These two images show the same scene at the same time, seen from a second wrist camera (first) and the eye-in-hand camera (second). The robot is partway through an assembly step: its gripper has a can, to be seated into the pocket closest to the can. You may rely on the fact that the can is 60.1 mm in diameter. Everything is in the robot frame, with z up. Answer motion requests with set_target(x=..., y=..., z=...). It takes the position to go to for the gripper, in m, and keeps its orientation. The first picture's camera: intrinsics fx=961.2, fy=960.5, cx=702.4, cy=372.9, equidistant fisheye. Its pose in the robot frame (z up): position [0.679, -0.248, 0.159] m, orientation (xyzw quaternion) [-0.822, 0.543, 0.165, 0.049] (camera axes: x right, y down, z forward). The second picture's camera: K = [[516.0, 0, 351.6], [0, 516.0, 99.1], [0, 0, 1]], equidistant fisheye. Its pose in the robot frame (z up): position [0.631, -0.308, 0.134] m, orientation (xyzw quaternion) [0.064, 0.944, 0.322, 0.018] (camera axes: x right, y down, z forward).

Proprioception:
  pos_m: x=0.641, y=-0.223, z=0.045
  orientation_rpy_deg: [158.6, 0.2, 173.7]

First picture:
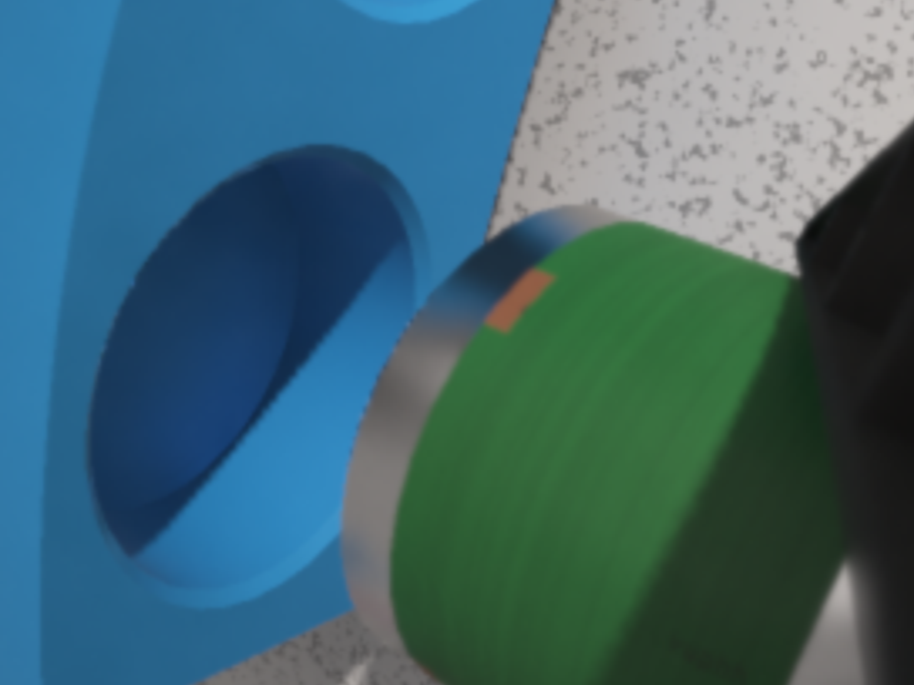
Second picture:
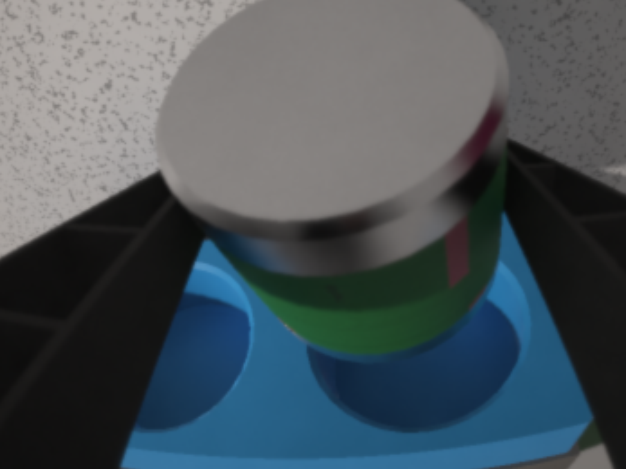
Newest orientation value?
[158.6, 0.2, 173.7]
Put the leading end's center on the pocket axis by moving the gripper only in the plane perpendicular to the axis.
set_target(x=0.636, y=-0.223, z=0.050)
